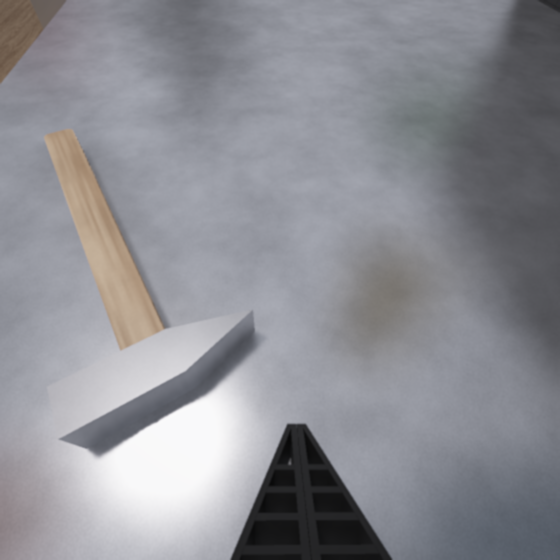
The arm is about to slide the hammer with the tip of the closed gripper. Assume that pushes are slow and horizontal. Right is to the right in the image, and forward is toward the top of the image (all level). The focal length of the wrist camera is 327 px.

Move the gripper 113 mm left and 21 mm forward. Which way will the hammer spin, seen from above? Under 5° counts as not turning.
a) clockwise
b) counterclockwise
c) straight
a
